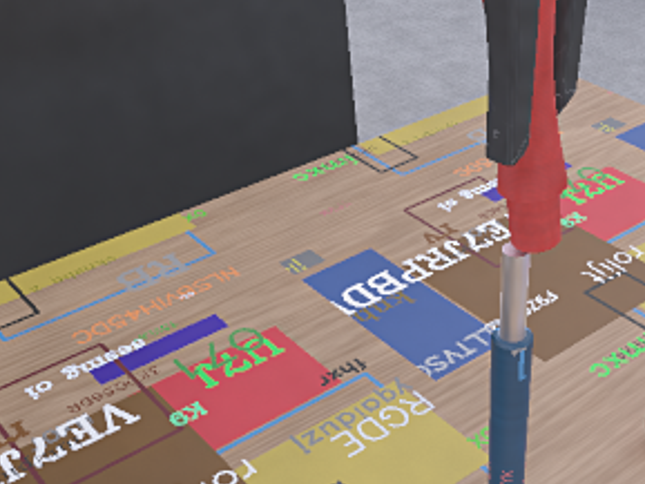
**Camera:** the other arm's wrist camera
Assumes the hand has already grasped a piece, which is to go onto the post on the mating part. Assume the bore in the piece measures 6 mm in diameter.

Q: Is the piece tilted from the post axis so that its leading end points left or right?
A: right

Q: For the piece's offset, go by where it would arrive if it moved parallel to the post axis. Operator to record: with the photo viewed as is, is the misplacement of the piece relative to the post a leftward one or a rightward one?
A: Rightward

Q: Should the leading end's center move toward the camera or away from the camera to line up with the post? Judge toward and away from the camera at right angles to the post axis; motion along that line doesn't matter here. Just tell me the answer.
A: toward

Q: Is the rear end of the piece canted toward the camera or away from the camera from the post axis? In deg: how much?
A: toward, 3°

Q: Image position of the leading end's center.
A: (535, 238)

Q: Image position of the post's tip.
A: (516, 249)

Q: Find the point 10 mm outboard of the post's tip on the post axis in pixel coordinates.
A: (518, 202)

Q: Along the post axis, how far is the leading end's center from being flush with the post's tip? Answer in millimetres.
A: 0.7 mm

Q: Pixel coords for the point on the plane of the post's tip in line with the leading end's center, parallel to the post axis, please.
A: (535, 242)
